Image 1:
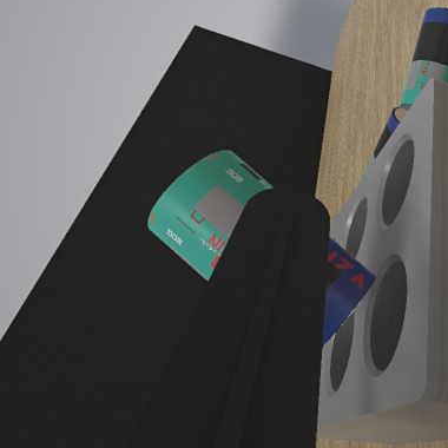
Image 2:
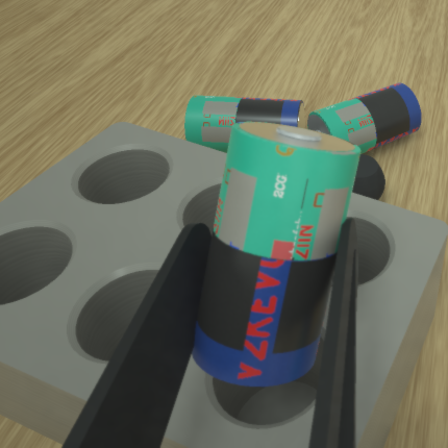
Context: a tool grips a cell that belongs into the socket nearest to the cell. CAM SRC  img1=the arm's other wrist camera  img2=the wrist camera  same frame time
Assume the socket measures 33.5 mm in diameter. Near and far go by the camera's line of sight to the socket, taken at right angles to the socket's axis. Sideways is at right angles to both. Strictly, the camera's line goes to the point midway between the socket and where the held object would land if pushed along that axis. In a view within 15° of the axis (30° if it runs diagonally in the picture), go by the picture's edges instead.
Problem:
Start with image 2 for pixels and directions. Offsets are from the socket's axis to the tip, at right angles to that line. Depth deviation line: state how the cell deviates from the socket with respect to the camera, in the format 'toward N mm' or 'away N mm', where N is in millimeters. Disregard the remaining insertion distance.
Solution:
toward 2 mm
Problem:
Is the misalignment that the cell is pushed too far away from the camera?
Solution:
No
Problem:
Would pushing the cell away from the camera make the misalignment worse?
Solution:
No
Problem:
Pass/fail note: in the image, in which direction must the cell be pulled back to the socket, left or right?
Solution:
Right
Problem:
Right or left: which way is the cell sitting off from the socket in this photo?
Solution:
left
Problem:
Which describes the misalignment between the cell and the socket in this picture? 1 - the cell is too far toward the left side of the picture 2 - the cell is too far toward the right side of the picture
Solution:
1
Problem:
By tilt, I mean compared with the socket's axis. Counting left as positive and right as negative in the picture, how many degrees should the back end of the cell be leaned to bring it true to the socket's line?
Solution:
19°
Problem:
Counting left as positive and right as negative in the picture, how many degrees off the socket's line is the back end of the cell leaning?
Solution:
-19°
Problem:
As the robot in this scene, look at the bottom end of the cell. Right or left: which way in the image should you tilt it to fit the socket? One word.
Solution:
right
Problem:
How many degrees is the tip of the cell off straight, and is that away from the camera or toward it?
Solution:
25°, toward the camera
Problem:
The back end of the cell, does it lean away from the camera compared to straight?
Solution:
Yes
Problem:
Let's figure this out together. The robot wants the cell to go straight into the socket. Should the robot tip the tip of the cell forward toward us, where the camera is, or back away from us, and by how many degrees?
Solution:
Back away from us, 25 degrees.
